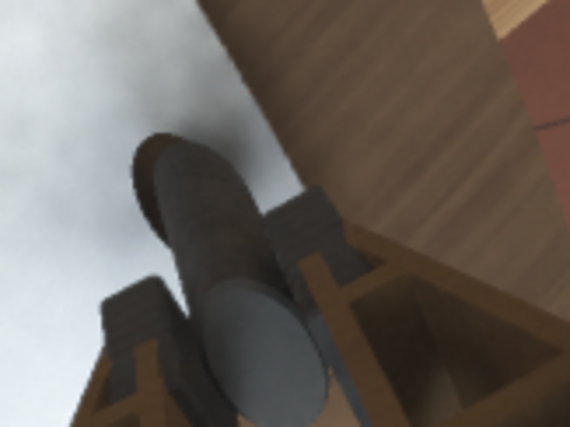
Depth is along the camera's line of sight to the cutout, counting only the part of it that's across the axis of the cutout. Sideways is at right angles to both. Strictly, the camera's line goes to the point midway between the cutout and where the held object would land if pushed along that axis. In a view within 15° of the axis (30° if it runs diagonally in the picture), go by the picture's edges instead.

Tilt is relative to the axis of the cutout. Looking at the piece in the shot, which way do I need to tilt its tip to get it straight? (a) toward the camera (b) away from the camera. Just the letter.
b
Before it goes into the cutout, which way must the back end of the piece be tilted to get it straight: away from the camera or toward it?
The back end must be tilted 4° toward the camera.
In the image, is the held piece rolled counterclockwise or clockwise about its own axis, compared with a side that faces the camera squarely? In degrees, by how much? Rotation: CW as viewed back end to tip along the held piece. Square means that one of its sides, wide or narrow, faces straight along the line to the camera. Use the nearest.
9 degrees counterclockwise
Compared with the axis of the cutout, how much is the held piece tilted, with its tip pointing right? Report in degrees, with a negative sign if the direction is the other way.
3
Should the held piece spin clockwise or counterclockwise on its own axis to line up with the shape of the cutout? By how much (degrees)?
1 degree counterclockwise
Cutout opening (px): (189, 204)
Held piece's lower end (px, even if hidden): (209, 207)
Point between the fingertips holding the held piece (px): (242, 302)
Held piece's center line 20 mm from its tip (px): (238, 286)
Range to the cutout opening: 12.6 cm
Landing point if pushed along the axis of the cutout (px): (204, 198)
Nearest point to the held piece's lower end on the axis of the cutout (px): (193, 213)
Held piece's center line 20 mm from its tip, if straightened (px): (242, 275)
